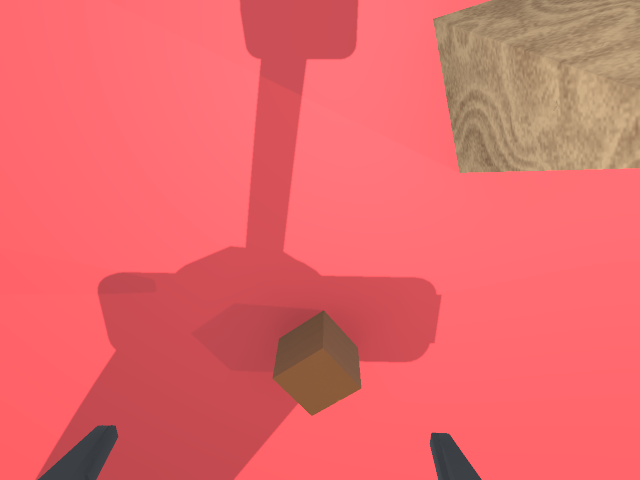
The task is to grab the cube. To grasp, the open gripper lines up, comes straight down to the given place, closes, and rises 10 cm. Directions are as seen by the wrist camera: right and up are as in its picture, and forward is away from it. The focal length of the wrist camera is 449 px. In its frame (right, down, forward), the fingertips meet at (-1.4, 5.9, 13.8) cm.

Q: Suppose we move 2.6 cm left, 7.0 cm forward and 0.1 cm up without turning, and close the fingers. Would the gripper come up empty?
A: Yes

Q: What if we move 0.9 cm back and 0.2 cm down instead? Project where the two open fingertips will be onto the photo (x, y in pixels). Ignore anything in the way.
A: (102, 451) and (438, 459)

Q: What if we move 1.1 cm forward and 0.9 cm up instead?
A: (132, 389) and (421, 396)

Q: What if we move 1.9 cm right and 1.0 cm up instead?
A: (179, 398) and (492, 405)
